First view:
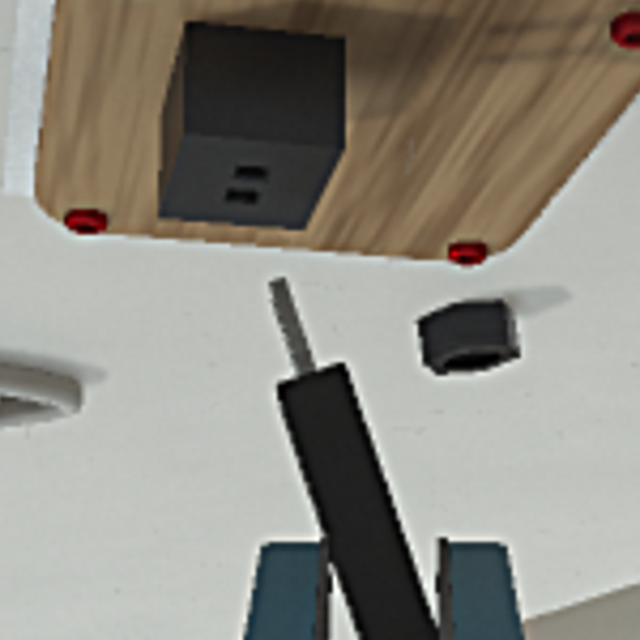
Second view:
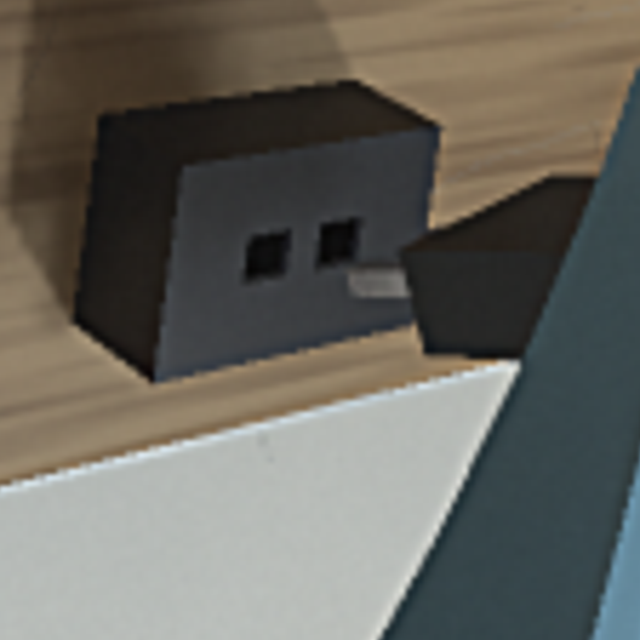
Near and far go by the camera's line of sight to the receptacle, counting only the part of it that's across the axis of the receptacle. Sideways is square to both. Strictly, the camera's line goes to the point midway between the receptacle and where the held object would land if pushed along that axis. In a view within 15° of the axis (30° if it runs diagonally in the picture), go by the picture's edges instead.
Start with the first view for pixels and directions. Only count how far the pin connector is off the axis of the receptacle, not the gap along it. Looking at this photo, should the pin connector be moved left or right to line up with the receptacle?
It should be moved left.
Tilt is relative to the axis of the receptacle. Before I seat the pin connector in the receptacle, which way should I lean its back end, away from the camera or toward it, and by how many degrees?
Toward the camera, by 3 degrees.
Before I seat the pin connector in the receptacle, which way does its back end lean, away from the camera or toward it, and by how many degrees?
Away from the camera, by 3 degrees.
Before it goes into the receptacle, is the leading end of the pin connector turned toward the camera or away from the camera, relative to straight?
toward
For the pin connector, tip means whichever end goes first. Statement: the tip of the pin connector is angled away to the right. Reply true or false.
false
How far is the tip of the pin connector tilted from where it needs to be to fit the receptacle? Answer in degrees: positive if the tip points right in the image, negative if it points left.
-19°
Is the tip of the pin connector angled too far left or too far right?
Too far left
